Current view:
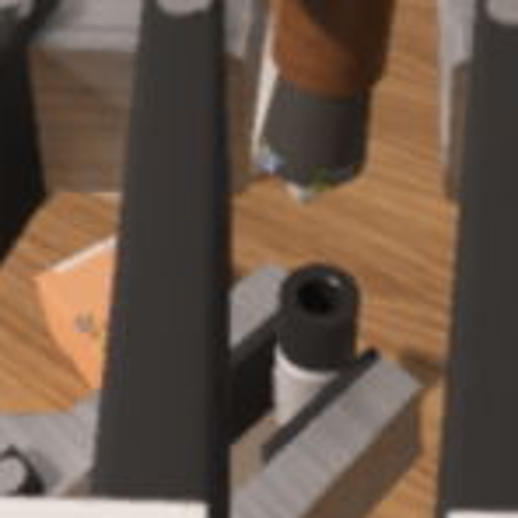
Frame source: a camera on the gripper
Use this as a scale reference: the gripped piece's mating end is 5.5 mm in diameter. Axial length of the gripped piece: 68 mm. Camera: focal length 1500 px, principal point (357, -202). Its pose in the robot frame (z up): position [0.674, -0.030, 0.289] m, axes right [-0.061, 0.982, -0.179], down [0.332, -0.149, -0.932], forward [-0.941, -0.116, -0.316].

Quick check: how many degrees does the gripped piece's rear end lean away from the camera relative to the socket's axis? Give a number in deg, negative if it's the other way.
-0.1

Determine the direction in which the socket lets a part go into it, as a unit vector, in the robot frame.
[-0.19, -0.24, -0.95]

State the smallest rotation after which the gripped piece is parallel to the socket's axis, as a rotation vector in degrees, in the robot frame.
[5, 0, -1]

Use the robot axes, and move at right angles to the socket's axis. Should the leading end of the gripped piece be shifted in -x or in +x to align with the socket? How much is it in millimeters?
0 mm

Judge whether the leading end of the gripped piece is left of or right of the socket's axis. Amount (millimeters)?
left, 3 mm

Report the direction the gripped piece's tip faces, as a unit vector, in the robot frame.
[-0.19, -0.33, -0.93]

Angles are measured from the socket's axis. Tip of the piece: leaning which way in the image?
Left

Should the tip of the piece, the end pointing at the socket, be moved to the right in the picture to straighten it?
Yes

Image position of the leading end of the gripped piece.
(304, 193)

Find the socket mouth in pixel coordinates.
(319, 295)

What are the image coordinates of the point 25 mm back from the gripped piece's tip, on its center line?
(332, 39)

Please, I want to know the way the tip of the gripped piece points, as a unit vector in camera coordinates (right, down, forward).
[-0.15, 0.85, 0.51]

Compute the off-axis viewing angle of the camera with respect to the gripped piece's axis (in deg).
44.8°

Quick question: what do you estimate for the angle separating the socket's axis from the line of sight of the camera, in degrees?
41.1°

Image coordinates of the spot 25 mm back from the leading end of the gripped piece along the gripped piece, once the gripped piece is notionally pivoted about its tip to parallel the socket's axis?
(312, 37)

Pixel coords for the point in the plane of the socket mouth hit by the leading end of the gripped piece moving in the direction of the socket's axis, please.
(299, 292)

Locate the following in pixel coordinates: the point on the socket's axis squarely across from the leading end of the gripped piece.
(325, 195)
